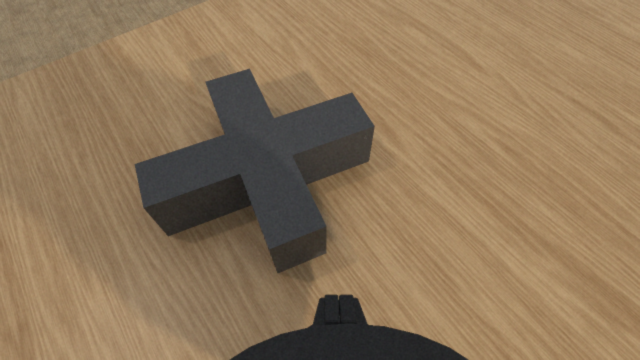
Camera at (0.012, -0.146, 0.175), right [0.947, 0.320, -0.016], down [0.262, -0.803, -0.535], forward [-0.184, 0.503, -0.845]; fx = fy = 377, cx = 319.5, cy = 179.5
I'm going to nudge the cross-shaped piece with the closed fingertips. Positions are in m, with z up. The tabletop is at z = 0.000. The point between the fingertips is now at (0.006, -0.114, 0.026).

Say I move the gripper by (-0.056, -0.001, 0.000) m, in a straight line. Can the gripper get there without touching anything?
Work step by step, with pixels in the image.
Path of the gripper's tip: (338, 319) to (205, 276)
Height above the table: 0.026 m to 0.026 m
Nothing is in the way.
Answer: Yes.

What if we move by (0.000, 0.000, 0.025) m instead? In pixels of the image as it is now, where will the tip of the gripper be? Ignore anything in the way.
(340, 302)

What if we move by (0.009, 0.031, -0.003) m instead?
(381, 255)

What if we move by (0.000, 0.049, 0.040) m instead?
(382, 155)

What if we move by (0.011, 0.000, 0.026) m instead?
(373, 312)
